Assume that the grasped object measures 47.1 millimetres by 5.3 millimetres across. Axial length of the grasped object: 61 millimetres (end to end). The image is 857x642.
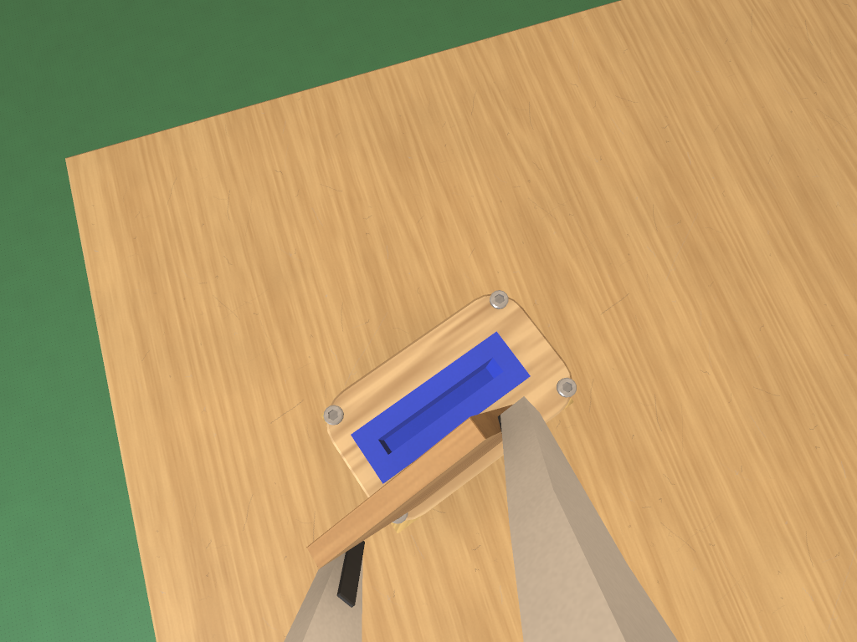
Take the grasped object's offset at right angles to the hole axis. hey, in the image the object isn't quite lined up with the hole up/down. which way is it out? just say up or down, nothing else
down
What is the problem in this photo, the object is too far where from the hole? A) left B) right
B
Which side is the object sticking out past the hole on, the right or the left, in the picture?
right
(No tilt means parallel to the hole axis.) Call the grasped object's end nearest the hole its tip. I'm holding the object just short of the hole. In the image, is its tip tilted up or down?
Up
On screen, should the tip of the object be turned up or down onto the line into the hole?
down
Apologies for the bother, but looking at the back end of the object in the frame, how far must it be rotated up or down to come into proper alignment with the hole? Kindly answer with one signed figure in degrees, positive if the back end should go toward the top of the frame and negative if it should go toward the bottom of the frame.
+7°
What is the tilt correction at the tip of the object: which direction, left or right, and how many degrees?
Left, 20°
